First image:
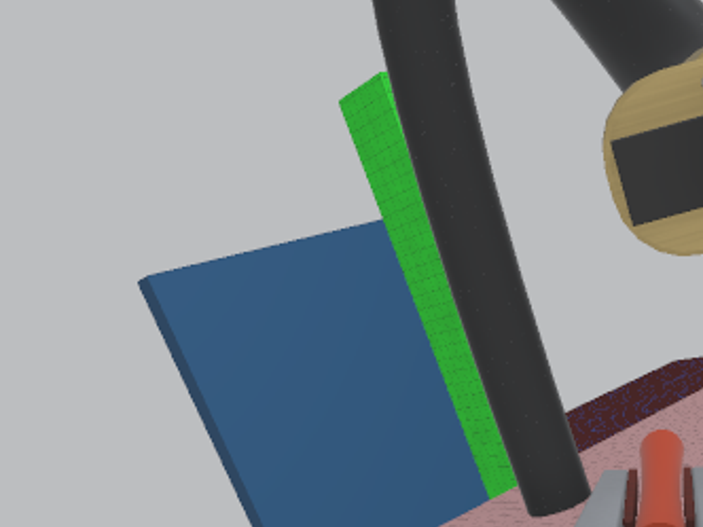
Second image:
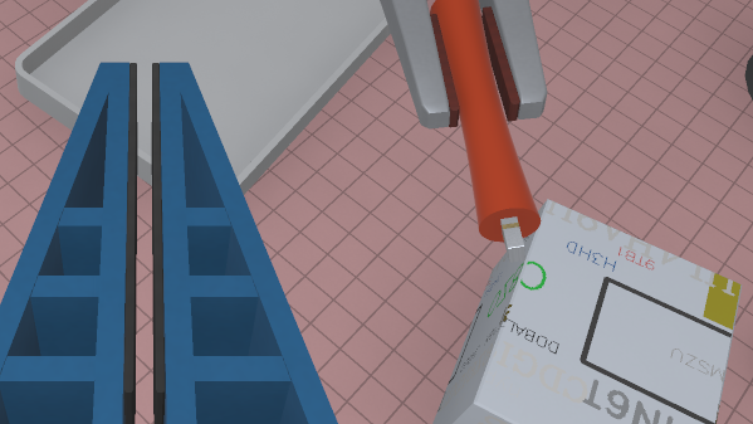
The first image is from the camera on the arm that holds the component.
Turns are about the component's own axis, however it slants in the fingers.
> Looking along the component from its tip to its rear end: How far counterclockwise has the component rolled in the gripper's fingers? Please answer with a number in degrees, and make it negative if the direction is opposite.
+9
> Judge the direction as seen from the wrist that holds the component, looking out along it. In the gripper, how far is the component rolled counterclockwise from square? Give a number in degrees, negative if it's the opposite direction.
-9
